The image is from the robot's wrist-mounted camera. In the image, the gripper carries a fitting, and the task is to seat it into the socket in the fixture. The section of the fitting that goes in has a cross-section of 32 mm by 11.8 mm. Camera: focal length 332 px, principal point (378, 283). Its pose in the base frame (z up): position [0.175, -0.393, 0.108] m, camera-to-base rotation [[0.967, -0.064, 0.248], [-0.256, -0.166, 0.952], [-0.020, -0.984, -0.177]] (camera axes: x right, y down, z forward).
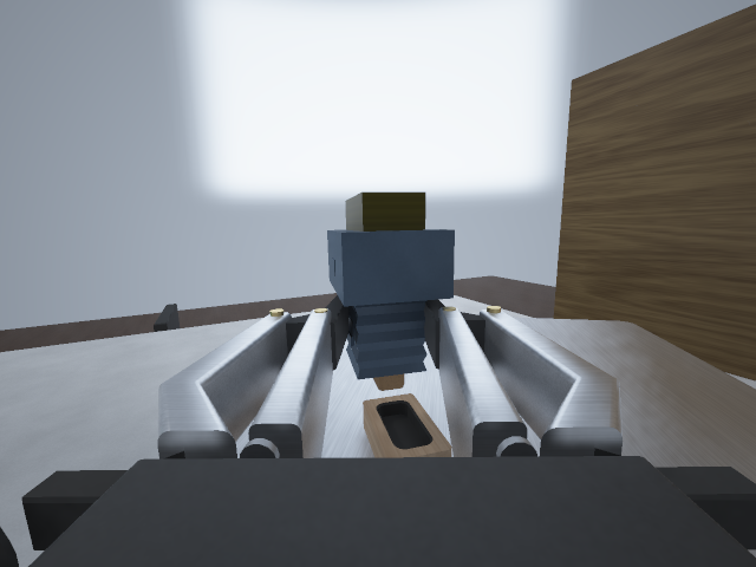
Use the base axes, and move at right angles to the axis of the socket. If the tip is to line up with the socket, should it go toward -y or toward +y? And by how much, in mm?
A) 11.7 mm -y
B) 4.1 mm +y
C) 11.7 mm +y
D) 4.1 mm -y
D
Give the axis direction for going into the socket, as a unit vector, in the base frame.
[0.00, 0.00, -1.00]
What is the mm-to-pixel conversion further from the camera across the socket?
1.2
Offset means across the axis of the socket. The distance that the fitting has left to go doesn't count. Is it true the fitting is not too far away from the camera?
No
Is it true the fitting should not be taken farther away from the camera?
Yes
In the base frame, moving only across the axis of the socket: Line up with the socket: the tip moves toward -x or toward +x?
+x
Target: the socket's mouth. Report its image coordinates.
(402, 421)
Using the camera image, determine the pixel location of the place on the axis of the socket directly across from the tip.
(401, 376)
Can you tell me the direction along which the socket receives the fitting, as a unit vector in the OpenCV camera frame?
[0.02, 0.98, 0.18]
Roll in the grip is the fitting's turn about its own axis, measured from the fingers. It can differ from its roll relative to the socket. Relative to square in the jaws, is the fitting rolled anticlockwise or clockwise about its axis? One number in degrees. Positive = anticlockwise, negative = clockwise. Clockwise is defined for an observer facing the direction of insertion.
+14
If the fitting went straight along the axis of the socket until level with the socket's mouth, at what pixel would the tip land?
(384, 419)
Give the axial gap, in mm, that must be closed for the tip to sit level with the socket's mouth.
23.5 mm
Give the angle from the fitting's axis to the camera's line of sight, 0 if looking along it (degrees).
65°
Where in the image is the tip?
(383, 374)
